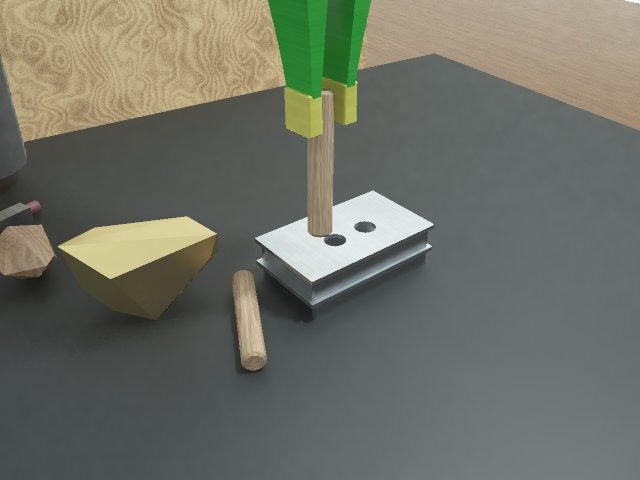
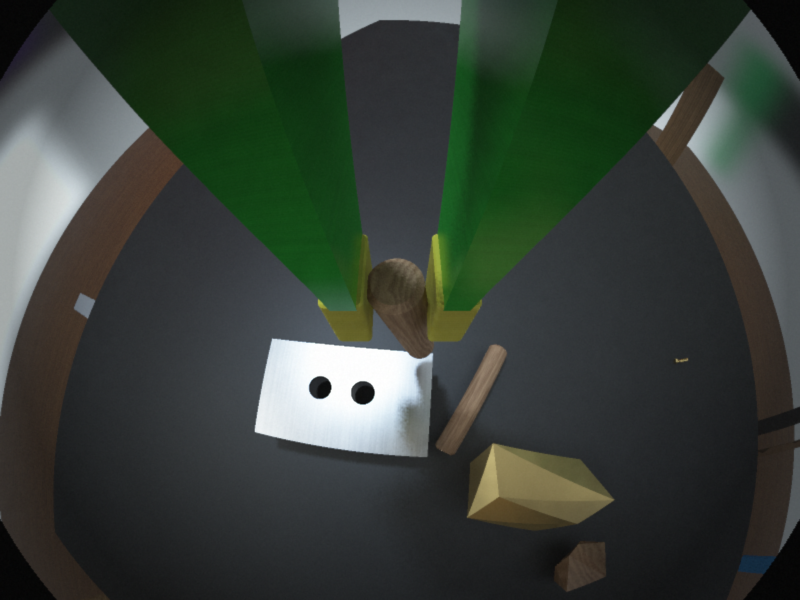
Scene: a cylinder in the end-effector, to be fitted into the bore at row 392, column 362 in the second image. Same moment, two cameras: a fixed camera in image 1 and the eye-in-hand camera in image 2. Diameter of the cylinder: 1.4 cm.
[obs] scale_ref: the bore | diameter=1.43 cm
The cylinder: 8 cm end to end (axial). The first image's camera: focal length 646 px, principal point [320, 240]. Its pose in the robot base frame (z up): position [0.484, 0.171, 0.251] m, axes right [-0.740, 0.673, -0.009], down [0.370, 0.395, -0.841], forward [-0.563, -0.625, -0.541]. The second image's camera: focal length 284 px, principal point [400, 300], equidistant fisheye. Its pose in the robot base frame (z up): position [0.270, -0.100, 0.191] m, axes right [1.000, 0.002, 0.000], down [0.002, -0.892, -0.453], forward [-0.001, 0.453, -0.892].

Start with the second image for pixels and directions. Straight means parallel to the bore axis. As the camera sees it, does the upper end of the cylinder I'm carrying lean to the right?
No
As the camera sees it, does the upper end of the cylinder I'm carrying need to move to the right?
Yes
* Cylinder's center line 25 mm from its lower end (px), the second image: [415, 334]
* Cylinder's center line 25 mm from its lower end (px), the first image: [320, 191]
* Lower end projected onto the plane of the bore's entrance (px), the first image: [320, 272]
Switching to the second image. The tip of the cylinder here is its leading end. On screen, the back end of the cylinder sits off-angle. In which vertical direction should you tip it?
Up
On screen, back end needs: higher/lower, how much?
Higher, 8°
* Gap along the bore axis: 26.9 mm
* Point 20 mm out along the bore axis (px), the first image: [335, 212]
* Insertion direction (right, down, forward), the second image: [0.00, 0.45, 0.89]
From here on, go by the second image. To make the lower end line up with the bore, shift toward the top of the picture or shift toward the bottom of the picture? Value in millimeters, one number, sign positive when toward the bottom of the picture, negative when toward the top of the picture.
19.8
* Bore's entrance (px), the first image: [335, 240]
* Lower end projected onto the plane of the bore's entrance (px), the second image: [416, 359]
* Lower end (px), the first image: [319, 233]
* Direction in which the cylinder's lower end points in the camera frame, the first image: [-0.01, 0.93, 0.37]
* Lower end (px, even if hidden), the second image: [419, 345]
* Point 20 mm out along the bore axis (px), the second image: [357, 386]
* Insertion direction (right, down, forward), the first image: [0.01, 0.84, 0.54]
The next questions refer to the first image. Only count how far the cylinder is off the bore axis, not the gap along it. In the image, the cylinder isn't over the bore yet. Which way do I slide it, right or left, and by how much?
Right, 9.0 mm
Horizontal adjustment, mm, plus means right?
9.0 mm
